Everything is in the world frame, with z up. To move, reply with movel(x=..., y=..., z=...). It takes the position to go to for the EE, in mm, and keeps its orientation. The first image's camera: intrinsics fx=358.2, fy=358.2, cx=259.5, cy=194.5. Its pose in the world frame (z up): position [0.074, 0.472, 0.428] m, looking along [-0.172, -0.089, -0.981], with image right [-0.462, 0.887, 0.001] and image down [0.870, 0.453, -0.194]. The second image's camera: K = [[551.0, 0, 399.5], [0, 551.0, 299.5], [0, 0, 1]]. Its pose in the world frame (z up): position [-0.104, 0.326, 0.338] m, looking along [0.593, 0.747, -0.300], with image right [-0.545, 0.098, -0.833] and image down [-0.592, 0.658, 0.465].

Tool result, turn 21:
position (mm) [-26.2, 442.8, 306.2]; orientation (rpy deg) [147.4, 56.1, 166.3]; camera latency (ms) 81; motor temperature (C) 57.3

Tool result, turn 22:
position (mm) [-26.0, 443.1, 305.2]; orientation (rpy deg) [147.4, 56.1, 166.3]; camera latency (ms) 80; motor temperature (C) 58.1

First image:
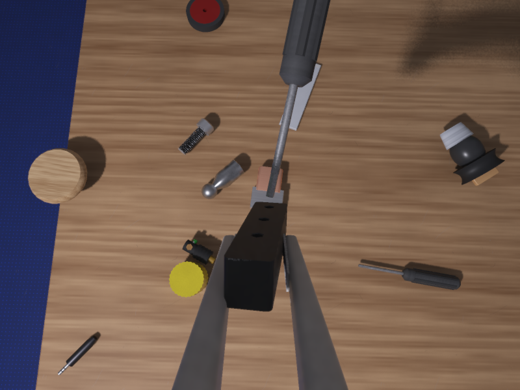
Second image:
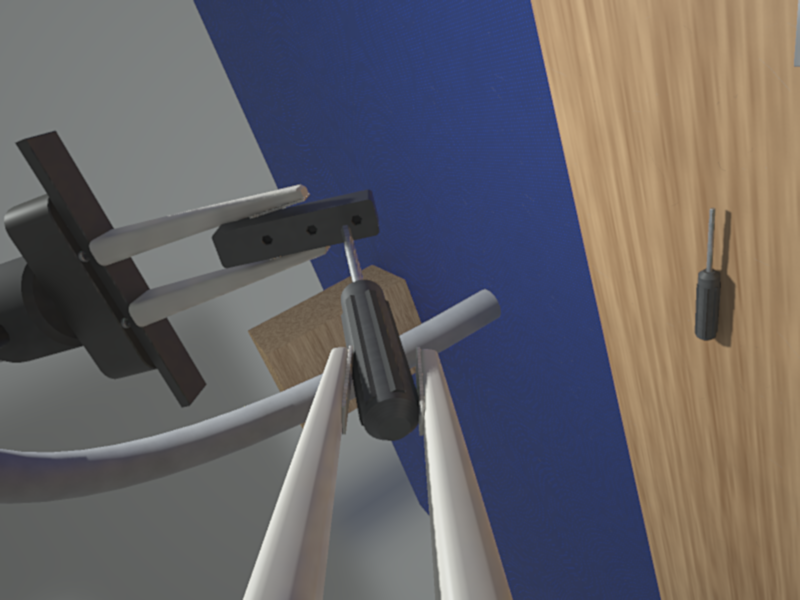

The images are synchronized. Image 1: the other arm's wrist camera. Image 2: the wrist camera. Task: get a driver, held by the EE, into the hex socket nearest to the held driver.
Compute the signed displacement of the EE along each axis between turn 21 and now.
[0.2, 0.3, -1.0]
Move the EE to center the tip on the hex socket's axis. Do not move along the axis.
movel(x=-27.7, y=442.2, z=301.1)
